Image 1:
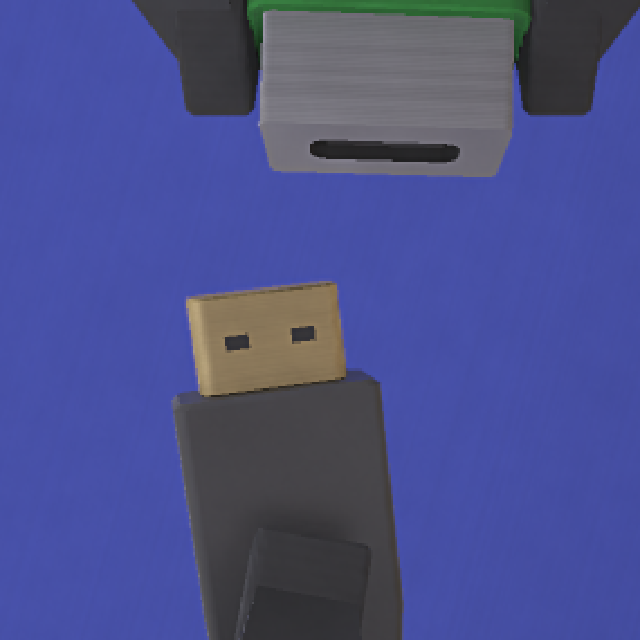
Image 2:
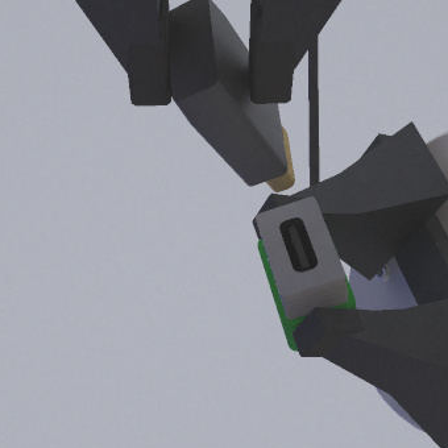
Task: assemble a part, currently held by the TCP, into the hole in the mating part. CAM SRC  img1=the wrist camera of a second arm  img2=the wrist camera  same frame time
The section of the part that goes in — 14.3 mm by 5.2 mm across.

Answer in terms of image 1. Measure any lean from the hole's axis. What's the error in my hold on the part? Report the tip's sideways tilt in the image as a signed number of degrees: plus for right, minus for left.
-8.2°
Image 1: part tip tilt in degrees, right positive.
-8.2
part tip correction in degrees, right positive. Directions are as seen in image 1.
8.2
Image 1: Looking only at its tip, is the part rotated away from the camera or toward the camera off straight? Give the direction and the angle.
Toward the camera, 15.7°
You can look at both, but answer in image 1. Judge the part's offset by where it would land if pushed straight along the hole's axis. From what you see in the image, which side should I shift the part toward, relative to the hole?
The right
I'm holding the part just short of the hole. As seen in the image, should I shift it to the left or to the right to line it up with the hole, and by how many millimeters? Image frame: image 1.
To the right, 12 mm
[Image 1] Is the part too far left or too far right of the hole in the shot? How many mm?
Left, 12 mm
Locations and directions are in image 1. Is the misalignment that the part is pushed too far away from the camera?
No
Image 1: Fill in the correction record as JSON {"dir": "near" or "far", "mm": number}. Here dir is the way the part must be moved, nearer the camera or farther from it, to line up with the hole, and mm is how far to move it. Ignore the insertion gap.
{"dir": "far", "mm": 1}
